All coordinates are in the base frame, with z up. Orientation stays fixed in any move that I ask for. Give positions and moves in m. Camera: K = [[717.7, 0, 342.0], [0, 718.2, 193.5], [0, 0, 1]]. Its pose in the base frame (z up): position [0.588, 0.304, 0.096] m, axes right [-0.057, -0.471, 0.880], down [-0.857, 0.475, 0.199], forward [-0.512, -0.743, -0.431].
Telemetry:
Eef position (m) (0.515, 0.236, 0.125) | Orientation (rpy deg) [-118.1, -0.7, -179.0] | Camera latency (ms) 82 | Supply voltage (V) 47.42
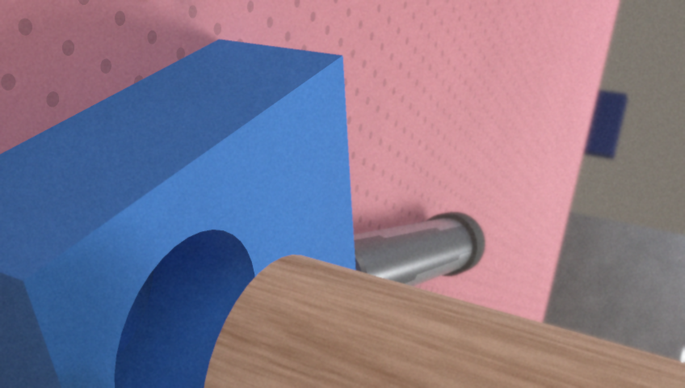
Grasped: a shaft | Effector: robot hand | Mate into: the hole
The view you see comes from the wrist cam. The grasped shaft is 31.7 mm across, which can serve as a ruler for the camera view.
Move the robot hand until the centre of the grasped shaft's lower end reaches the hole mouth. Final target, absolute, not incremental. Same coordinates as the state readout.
(0.512, 0.234, 0.108)
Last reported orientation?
[-118.1, -0.7, -179.0]
